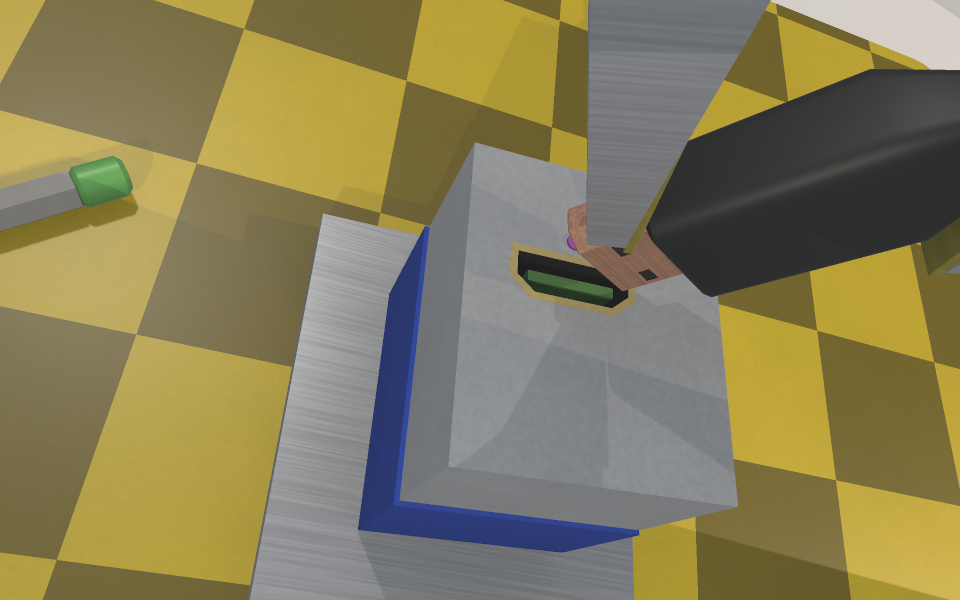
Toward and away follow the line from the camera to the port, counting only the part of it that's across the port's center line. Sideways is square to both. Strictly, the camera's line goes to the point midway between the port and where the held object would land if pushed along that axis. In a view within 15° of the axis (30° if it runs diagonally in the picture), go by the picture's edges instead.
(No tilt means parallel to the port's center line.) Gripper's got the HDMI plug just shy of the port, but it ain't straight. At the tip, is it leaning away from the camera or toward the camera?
Toward
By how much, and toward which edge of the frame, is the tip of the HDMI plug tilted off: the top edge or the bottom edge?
24.1° toward the top edge
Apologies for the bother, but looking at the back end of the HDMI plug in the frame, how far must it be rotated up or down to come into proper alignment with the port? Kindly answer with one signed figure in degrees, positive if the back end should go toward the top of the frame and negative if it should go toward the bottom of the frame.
+24.1°
